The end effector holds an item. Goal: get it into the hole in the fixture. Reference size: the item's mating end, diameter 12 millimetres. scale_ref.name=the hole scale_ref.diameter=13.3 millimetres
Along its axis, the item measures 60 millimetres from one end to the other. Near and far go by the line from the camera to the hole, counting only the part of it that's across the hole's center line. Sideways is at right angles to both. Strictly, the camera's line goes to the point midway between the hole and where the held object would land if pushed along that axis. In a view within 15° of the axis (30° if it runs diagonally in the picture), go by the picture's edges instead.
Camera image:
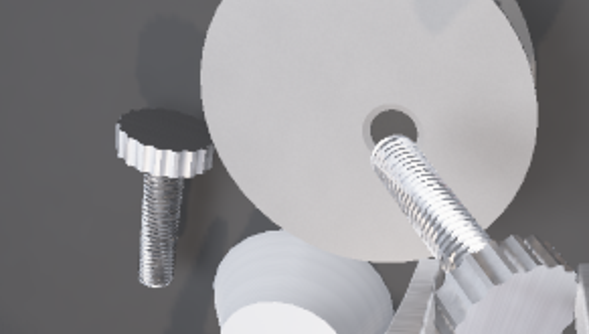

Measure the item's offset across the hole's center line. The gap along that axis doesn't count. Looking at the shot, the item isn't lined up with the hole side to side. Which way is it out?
Right
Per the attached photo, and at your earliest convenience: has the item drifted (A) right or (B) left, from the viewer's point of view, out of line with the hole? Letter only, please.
A
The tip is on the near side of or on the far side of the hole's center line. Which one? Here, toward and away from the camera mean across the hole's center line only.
near side
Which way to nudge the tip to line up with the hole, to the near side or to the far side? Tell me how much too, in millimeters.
6.4 mm to the far side
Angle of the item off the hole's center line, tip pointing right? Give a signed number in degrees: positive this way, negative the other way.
-34
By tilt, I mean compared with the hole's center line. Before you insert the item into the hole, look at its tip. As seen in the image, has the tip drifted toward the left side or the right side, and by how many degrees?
The left side, 34 degrees
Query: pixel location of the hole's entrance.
[393, 134]
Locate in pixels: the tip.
[392, 155]
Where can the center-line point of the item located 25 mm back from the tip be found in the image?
[437, 215]
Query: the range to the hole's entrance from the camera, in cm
19.6 cm
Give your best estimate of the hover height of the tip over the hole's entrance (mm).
26.1
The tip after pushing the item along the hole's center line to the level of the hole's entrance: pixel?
[408, 117]
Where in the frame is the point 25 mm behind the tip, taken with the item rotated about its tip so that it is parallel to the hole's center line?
[373, 201]
